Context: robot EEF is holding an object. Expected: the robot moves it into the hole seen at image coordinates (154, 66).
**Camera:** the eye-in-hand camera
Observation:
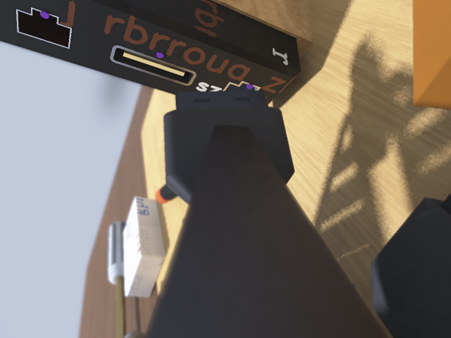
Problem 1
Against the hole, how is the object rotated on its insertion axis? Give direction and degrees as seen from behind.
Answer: Anticlockwise 21°
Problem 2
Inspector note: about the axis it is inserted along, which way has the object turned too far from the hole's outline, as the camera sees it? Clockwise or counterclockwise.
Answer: counterclockwise
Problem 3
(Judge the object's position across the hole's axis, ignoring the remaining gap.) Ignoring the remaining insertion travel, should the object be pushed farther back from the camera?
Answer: Yes.
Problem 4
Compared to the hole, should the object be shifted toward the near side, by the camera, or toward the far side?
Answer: Toward the far side, 10 mm.
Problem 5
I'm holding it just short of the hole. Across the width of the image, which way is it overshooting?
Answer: To the right.
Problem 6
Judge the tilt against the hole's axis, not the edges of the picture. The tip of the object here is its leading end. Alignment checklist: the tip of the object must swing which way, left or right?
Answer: right
